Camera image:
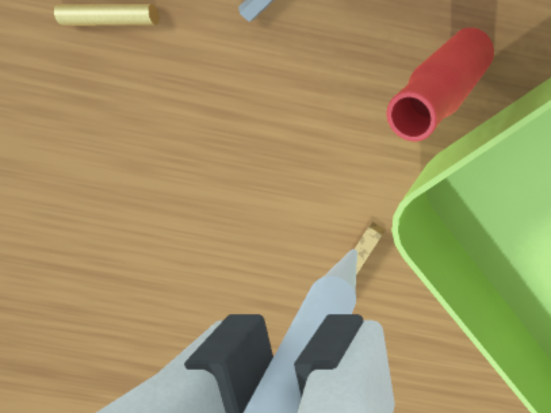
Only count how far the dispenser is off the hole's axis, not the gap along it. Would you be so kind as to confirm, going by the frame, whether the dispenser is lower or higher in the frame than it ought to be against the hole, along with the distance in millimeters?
Lower, 17.0 mm
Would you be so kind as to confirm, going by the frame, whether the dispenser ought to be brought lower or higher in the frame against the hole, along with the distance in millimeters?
Higher, 17.0 mm
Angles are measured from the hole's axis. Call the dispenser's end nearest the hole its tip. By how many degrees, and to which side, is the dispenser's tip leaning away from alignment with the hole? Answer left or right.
7 degrees, left
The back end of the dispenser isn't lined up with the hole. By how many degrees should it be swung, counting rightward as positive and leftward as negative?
-7°
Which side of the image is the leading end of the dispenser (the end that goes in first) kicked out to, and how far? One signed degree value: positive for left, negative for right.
7°
